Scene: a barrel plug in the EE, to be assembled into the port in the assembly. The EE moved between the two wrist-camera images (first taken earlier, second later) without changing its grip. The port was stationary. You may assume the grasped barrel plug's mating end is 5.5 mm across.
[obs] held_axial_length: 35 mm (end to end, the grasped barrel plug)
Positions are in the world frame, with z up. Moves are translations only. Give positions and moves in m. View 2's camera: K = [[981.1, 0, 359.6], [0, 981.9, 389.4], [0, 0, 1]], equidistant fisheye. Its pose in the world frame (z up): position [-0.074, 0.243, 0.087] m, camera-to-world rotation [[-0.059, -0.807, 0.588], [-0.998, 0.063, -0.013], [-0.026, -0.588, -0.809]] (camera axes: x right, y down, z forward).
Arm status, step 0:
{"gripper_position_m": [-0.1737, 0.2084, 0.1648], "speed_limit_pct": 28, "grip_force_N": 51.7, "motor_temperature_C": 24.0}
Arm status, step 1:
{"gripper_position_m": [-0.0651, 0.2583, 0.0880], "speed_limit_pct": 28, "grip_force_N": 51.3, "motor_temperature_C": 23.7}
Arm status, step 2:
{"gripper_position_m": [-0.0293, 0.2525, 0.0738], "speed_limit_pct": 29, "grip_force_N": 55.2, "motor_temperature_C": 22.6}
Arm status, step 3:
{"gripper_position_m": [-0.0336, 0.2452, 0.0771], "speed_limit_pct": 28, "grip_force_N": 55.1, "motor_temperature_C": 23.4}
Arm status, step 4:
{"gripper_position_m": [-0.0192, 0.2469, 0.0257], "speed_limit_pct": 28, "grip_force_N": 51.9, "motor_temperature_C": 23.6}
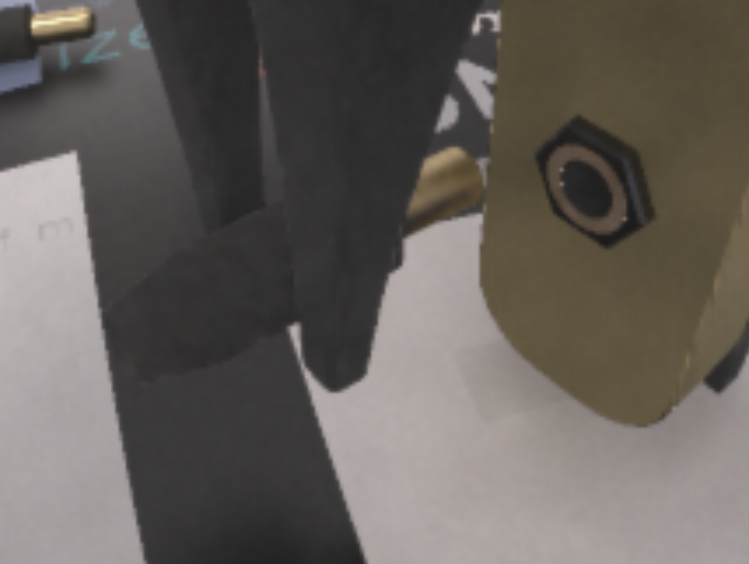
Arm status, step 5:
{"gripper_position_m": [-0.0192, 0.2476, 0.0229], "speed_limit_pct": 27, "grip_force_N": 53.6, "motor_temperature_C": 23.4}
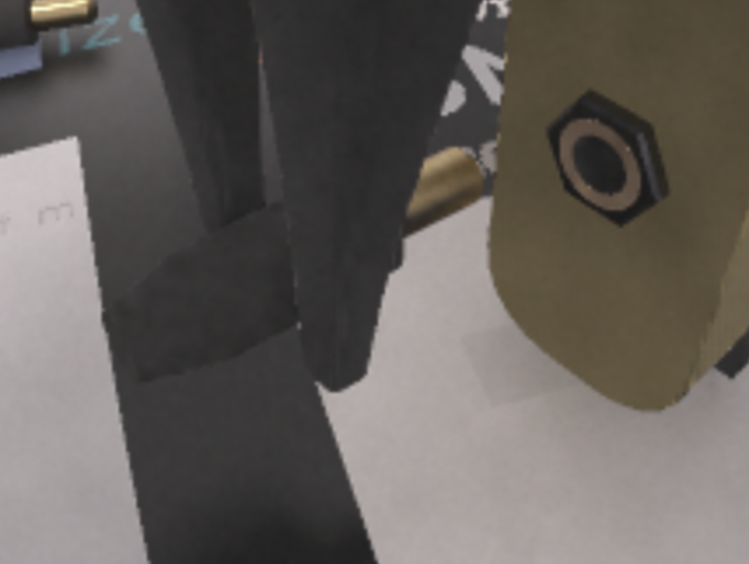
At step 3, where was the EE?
[-0.0336, 0.2452, 0.0771]
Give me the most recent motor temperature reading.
23.4 C
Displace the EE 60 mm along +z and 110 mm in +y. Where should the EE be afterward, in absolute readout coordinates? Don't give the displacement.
[-0.0192, 0.3576, 0.0829]
